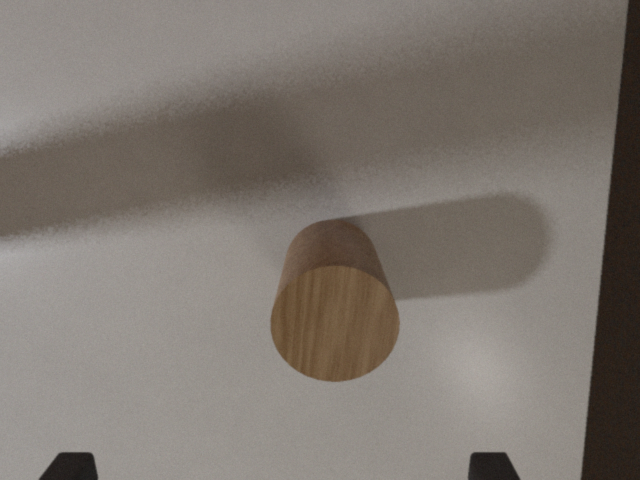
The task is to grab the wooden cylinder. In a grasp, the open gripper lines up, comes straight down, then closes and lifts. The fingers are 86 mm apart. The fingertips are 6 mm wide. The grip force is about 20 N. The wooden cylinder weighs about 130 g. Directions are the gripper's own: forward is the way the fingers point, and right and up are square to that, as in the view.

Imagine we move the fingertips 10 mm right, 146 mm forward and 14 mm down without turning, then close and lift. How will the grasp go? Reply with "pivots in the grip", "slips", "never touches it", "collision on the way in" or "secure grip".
secure grip
